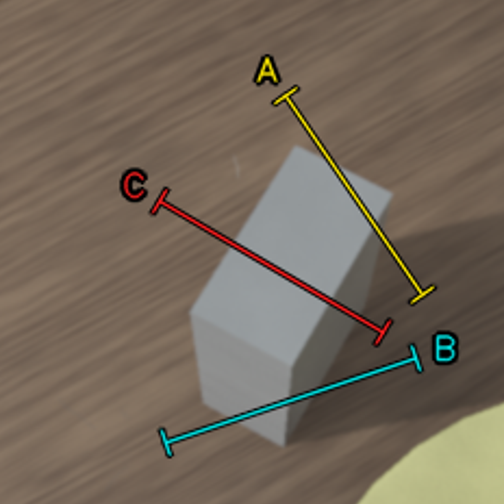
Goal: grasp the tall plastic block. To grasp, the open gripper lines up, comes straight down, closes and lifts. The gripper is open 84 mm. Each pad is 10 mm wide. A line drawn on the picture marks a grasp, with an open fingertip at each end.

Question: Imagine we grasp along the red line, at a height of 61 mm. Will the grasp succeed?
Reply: Yes
